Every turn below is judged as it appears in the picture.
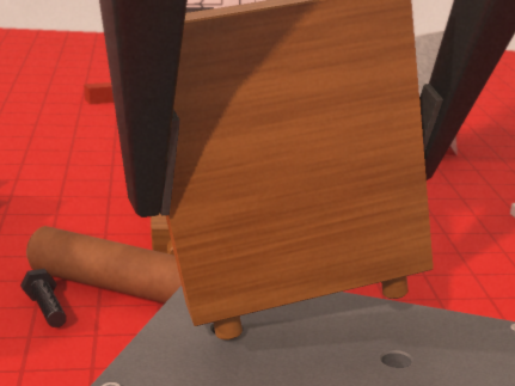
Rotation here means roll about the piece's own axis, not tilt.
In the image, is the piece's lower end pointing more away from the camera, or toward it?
Away
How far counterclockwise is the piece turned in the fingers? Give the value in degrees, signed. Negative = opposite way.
-13
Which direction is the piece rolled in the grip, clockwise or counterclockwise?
Clockwise
